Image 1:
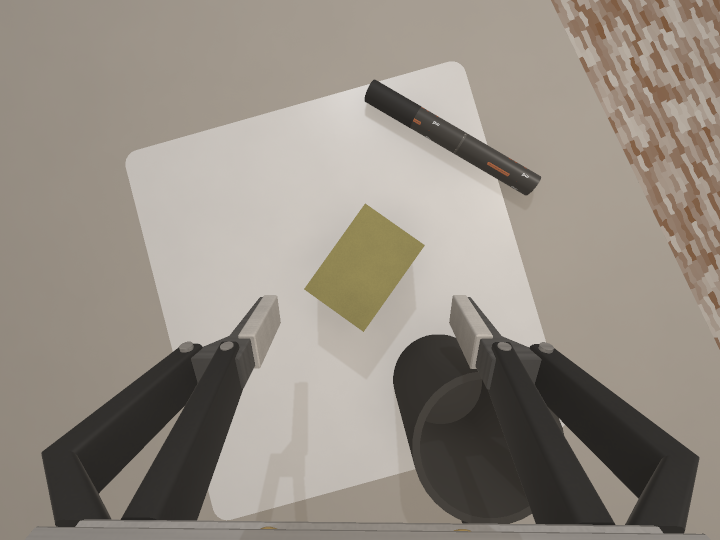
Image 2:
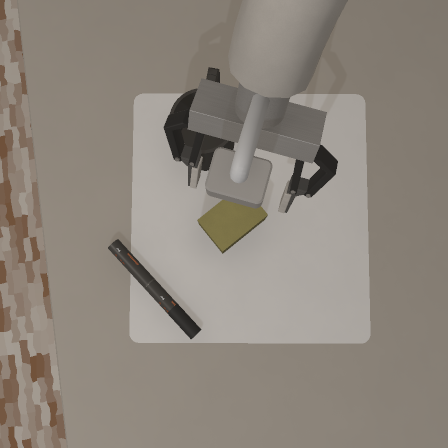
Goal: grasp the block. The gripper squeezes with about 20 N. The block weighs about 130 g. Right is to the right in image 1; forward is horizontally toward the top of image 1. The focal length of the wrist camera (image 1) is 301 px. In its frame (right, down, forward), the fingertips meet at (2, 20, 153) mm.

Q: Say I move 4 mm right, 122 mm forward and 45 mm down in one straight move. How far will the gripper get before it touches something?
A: All the way

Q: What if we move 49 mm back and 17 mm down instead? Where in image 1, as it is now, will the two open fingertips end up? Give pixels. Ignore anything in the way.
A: (287, 393) and (442, 394)

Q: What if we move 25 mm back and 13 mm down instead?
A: (285, 353) and (443, 353)

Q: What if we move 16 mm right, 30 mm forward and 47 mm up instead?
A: (287, 238) and (533, 238)
